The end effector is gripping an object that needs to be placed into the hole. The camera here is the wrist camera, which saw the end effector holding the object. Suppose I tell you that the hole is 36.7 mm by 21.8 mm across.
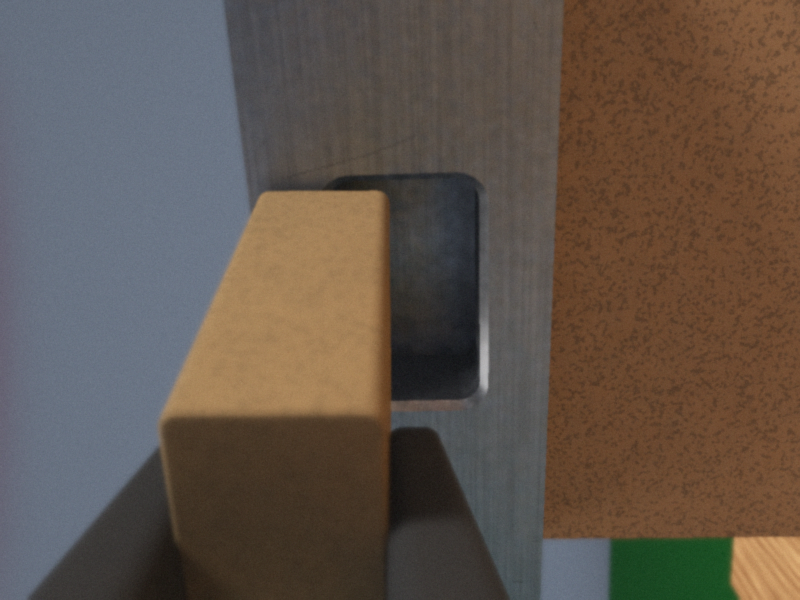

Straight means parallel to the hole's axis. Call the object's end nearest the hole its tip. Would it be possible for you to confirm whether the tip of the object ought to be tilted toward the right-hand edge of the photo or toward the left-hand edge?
It ought to be tilted toward the right-hand edge.
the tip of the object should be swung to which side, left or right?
right
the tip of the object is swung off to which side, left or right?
left
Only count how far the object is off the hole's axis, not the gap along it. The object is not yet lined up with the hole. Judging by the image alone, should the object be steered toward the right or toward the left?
Toward the right
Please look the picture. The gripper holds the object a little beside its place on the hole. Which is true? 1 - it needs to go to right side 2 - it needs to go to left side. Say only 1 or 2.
1
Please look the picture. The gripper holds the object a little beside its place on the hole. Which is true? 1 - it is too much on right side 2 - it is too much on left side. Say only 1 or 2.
2
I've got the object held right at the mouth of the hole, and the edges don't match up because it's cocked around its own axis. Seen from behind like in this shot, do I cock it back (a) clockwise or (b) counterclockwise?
b
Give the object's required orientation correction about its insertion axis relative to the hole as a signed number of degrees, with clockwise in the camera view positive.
-2°
